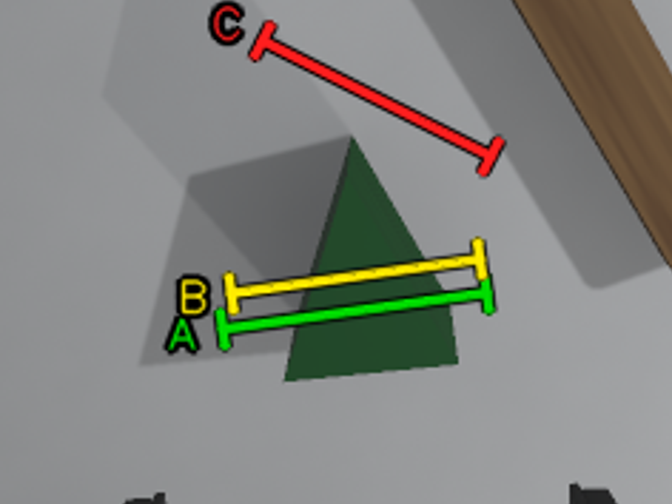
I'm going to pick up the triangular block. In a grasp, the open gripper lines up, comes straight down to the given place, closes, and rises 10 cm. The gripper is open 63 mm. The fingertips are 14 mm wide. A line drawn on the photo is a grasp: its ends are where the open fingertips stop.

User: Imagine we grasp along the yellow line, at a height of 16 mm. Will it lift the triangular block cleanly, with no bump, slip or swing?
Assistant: Yes.
